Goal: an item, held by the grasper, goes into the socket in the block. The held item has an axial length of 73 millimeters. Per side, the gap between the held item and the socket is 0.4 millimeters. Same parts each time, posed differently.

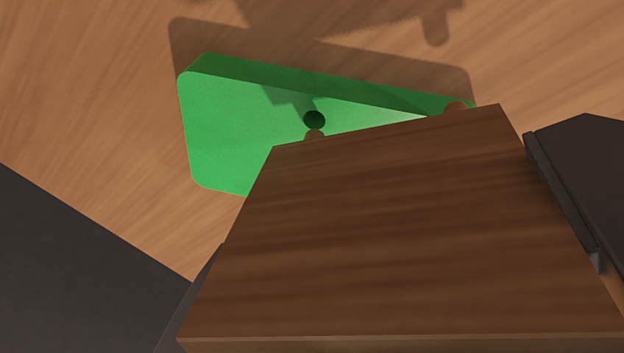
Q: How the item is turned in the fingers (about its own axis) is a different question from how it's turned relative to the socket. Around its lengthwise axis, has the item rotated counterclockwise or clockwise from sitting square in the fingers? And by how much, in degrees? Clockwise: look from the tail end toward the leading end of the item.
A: 13 degrees clockwise

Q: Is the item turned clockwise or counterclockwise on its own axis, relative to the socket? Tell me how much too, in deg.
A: 24 degrees counterclockwise
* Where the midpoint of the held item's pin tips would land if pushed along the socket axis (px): (381, 118)
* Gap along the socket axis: 3.6 mm

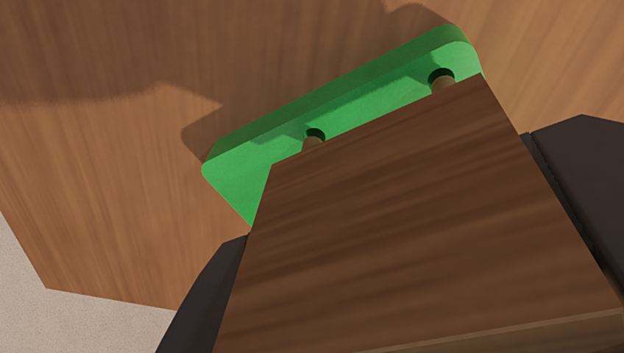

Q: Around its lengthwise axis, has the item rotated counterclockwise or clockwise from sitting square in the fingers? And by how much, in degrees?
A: 0 degrees

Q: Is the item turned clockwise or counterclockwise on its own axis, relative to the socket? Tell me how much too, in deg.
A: 0 degrees
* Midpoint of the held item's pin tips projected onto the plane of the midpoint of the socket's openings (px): (372, 110)
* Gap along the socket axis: 3.8 mm

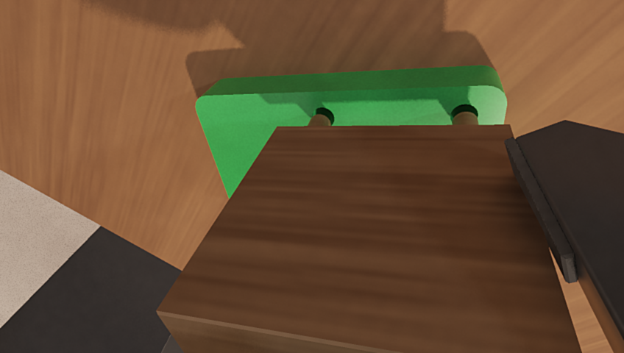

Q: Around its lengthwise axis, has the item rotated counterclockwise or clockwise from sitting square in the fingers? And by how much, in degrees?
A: 22 degrees clockwise

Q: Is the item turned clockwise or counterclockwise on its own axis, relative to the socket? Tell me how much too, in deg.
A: 0 degrees
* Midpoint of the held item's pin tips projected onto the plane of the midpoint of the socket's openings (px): (389, 117)
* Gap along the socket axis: 3.2 mm

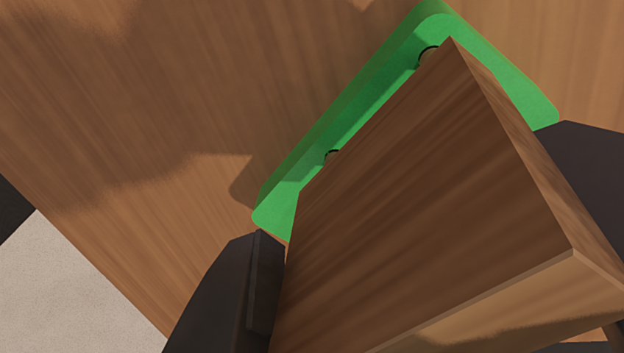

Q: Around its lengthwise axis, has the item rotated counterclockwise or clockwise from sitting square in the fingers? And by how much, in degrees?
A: 24 degrees counterclockwise

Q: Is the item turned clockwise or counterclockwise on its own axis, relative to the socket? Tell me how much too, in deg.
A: 0 degrees
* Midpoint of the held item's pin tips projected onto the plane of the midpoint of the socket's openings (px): (378, 114)
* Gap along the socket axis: 0.4 mm

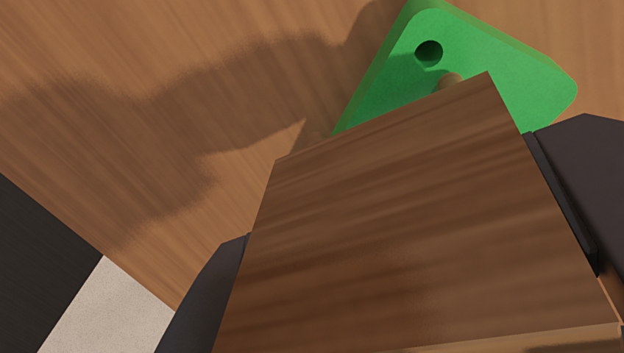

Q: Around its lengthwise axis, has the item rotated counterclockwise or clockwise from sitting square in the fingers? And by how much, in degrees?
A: 0 degrees

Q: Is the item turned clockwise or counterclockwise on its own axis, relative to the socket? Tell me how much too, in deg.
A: 35 degrees clockwise
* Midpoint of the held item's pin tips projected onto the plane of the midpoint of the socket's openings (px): (377, 111)
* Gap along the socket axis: 1.0 mm

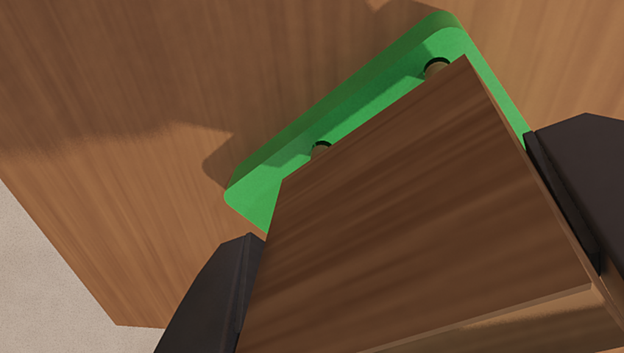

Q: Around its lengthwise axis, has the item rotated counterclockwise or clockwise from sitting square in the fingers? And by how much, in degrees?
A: 12 degrees counterclockwise

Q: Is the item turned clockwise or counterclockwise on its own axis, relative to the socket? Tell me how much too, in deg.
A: 0 degrees
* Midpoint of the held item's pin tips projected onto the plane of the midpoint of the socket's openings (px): (374, 114)
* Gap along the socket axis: 1.3 mm

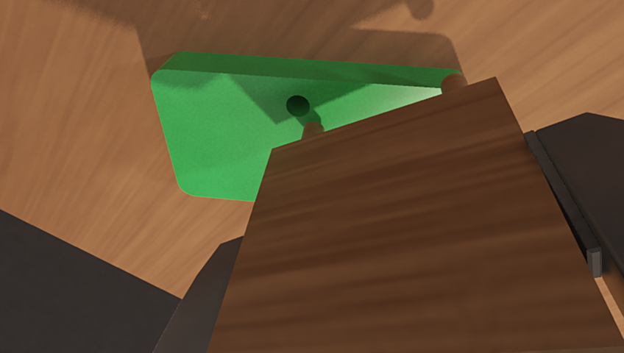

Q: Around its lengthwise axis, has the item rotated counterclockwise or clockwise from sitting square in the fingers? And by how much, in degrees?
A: 5 degrees clockwise

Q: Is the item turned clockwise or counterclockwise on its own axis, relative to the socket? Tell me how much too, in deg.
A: 27 degrees counterclockwise
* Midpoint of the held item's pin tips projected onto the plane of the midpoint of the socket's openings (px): (378, 103)
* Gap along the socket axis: 2.9 mm

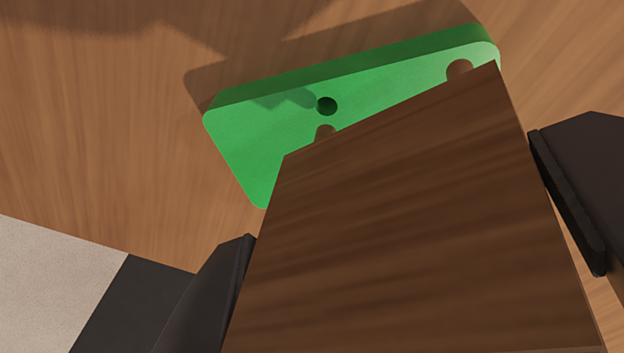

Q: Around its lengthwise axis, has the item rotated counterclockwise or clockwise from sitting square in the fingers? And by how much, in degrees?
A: 4 degrees counterclockwise

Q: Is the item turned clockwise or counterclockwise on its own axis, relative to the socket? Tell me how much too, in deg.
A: 17 degrees counterclockwise
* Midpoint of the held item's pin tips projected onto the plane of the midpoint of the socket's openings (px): (385, 85)
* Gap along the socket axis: 11.0 mm
